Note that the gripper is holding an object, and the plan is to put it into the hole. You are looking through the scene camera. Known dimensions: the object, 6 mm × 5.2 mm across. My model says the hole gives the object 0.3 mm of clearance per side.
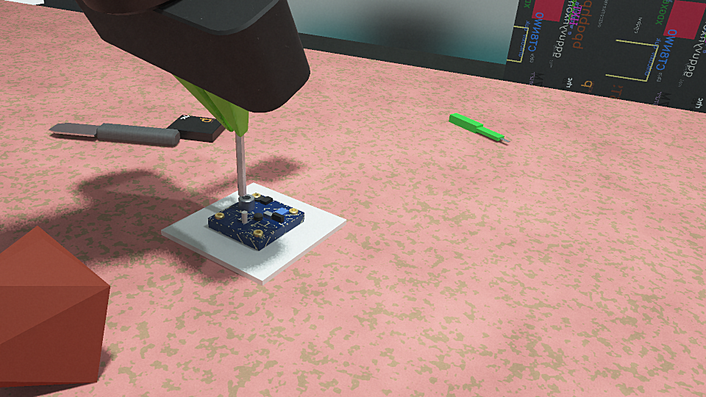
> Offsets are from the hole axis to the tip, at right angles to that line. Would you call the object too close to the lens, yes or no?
Yes

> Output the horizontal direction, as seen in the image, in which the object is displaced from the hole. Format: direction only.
left

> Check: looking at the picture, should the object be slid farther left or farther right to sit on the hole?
Farther right

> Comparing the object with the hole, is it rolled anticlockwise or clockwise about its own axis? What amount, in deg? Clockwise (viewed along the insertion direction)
Hard to tell from this view: somewhere between 23.0° clockwise and 30.0° anticlockwise. A closer look or another angle would help.

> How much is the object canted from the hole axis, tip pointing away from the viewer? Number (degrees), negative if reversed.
-11.7

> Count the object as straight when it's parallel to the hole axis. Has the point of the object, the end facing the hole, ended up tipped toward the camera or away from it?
Toward the camera

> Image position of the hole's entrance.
[246, 197]

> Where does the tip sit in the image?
[242, 195]

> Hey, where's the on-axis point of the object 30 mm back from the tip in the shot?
[240, 153]

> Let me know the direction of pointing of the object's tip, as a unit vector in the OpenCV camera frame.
[-0.02, 0.95, 0.30]

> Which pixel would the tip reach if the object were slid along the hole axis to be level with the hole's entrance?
[242, 199]
